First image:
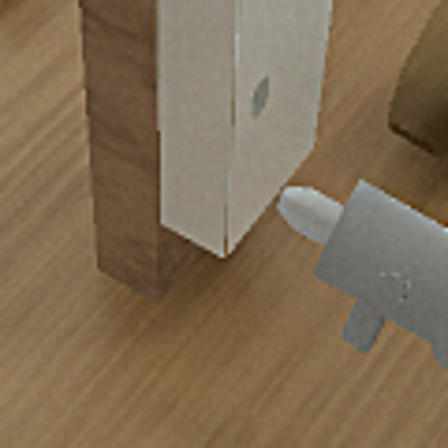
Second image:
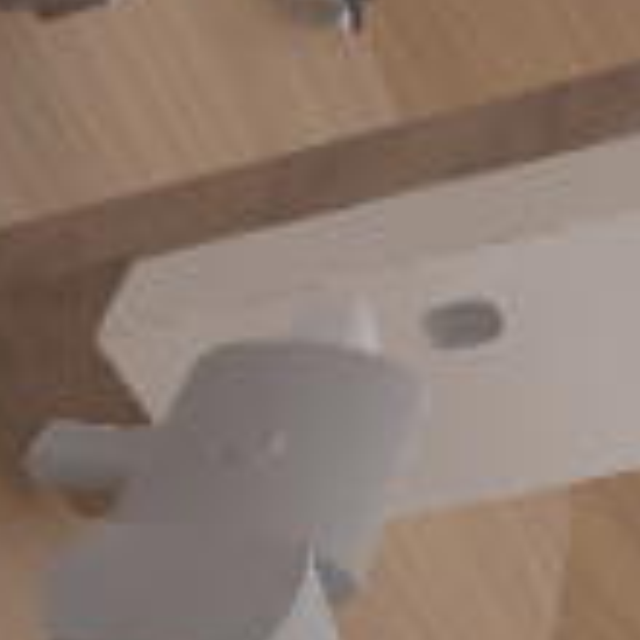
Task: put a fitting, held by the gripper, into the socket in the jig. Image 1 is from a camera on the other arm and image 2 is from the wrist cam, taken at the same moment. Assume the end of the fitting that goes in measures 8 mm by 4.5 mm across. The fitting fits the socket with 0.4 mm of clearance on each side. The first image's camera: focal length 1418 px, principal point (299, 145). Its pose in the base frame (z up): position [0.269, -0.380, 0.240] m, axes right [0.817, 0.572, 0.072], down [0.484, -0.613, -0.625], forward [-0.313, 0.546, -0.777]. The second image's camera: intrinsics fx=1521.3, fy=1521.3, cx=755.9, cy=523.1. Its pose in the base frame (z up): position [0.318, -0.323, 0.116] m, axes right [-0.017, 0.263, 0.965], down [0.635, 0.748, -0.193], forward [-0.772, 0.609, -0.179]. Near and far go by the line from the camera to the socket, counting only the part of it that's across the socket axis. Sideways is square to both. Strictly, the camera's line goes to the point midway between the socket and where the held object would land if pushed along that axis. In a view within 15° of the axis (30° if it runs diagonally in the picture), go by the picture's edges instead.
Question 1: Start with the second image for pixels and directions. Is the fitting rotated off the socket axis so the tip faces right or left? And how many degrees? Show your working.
Tip at (346, 306)
30 mm back along its center line: (232, 555)
If it were straight, that would be at (268, 534)
The difference has a component of 30.7 px left
At about 13.73 px/mm, that's 30.7 / 13.73 = 2.2 mm
Its back end leans asin(2.2 / 30) = 4° that way, so its tip points right
So: Right, 4°

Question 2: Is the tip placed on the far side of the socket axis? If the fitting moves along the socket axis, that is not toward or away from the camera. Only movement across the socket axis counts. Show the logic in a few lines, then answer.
The second image: tip at (346, 306), socket at (461, 325)
The first image: tip at (282, 197), socket at (260, 98)
Let g be the gap along the axis, d the offset away from the second image's camera, and s the offset to the right in the second image
s ≈ -10.7 mm
In the second image it looks 1.0 mm out along the axis: 0.6 g + 0.8 d + 0.05 s = 1.0
In the first image it looks 10.3 mm out along the axis: 0.95 g + 0.3 d - 0.09 s = 10.3
Solving: g = 12.1 mm, d = -7.1 mm
So: No

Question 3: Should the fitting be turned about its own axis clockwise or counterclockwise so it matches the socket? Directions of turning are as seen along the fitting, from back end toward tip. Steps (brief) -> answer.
Across its tip, its midline runs from (323, 304) to (369, 307)
Matched to the socket, that would run from (325, 309) to (367, 302)
So it's rolled about 15° clockwise
So: Counterclockwise

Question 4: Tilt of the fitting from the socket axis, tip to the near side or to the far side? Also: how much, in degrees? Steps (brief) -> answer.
Tip at (346, 306)
30 mm back along its center line: (232, 555)
If it were straight, that would be at (268, 534)
The difference has a component of 31.9 px to the far side
At about 9.04 px/mm, that's 31.9 / 9.04 = 3.5 mm
Its back end leans asin(3.5 / 30) = 7° that way, so its tip points to the near side
So: Near side, 7°
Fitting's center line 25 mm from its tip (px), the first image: (419, 276)
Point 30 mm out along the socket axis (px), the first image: (420, 181)
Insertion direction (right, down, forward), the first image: [-0.85, -0.44, 0.28]
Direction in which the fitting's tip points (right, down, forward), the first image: [-0.86, -0.49, 0.15]
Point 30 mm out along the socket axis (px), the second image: (412, 528)
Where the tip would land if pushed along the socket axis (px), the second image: (371, 233)
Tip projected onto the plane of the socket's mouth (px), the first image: (218, 162)

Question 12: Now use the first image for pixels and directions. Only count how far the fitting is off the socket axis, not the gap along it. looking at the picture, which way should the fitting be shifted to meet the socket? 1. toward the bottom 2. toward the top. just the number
2

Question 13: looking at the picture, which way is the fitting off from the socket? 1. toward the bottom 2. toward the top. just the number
1

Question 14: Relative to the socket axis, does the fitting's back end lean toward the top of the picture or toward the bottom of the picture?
Down

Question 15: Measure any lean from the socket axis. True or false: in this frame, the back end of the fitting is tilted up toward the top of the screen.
False
